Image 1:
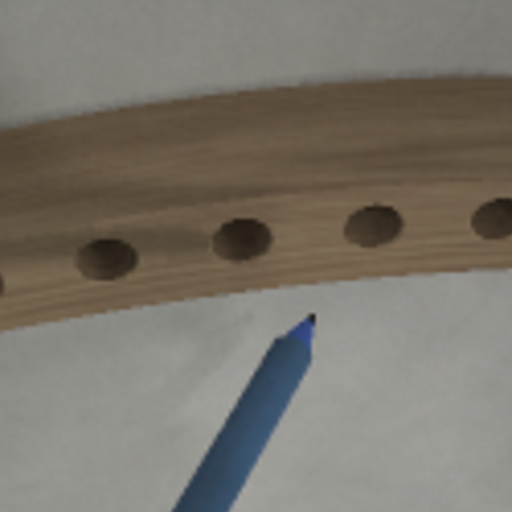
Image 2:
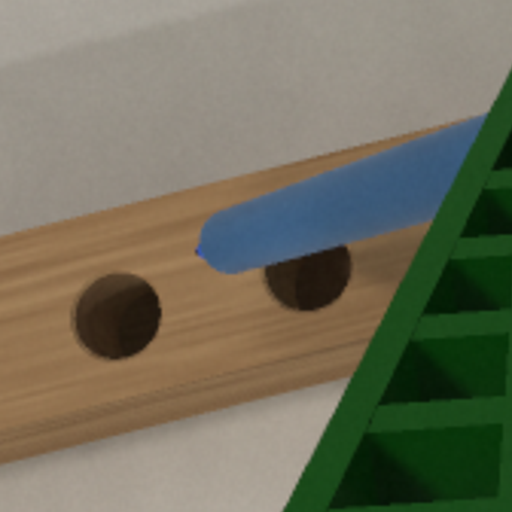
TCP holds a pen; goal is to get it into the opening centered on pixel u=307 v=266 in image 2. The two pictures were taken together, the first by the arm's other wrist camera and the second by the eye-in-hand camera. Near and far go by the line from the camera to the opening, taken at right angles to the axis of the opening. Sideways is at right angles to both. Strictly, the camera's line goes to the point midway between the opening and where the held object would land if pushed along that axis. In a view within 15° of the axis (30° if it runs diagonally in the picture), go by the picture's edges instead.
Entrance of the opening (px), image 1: [241, 242]
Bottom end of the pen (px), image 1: [313, 314]
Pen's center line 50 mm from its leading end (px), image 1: [217, 481]
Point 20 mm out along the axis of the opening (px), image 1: [261, 310]
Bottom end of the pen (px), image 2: [198, 252]
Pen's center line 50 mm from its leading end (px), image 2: [343, 205]
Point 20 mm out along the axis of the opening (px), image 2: [276, 245]
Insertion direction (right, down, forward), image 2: [0.06, 0.22, 0.97]
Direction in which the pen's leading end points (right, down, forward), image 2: [-0.51, 0.16, 0.85]
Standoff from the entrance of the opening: 21.6 mm
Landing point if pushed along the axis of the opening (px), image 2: [238, 275]
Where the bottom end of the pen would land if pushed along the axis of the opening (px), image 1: [289, 241]

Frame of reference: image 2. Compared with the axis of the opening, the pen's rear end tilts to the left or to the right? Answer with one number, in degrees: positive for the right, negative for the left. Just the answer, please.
34

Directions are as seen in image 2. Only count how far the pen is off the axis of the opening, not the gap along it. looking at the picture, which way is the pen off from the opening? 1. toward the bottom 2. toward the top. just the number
1

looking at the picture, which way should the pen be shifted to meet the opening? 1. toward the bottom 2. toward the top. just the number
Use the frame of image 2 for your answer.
2

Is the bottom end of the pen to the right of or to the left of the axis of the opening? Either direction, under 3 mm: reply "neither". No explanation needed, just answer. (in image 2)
Left

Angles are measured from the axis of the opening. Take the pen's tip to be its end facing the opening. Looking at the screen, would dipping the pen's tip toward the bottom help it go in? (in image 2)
Yes

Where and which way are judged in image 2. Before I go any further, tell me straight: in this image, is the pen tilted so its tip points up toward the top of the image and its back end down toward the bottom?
Yes

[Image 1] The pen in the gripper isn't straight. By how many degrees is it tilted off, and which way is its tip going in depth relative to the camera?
18°, tip away from the camera

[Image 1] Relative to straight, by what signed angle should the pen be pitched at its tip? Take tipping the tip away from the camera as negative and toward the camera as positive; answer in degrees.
+18°
